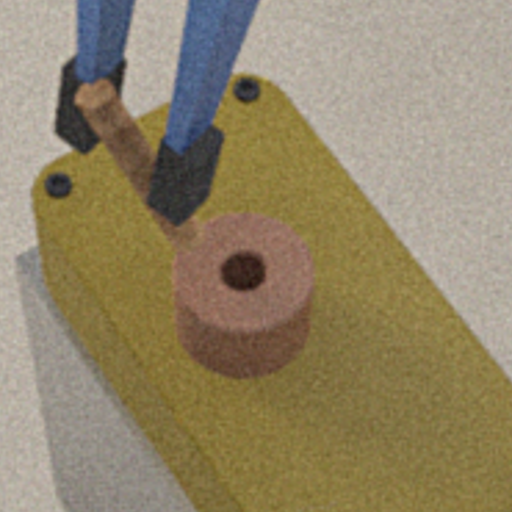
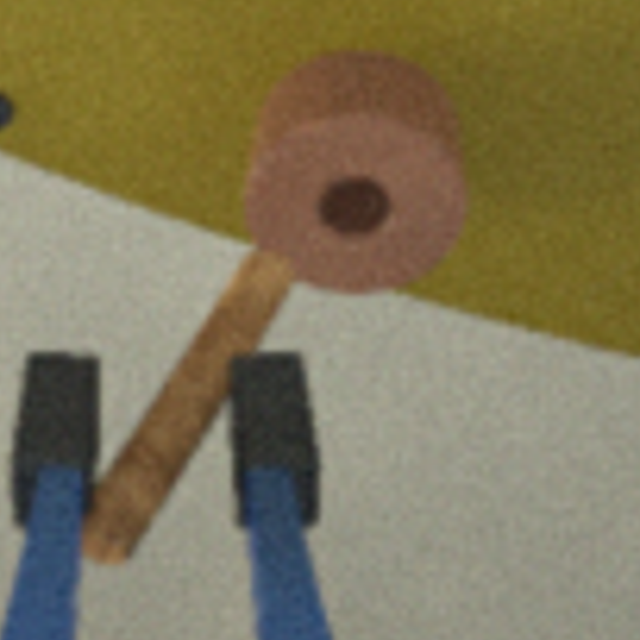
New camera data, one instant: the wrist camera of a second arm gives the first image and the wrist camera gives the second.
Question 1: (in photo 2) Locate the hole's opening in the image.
(355, 210)
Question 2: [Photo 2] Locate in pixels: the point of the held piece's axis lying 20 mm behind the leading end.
(177, 422)
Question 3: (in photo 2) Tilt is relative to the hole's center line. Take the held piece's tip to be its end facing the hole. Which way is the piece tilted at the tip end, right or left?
Right
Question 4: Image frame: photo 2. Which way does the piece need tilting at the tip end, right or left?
Left
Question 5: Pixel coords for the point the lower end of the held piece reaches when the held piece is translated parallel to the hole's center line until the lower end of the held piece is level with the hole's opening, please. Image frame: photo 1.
(189, 259)
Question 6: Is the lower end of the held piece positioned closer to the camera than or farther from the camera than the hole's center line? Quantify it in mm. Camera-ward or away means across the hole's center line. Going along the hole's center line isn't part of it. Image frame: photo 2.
3 mm farther
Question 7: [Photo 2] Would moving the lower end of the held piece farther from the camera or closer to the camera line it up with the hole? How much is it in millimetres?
3 mm closer
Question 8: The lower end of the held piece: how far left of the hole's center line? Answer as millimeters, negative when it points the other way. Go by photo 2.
7
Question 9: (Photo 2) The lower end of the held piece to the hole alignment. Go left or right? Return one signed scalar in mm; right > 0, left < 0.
7
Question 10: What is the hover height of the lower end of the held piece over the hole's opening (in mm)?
6
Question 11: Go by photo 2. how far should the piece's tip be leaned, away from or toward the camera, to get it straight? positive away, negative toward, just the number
+11°
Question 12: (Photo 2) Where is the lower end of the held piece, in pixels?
(270, 268)
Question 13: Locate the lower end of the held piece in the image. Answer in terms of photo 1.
(188, 238)
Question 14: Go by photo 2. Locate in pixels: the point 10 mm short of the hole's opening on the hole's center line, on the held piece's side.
(354, 270)
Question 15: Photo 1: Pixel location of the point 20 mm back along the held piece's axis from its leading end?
(135, 157)
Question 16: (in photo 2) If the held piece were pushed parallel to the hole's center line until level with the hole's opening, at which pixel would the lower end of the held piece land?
(274, 235)
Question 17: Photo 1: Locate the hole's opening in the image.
(243, 270)
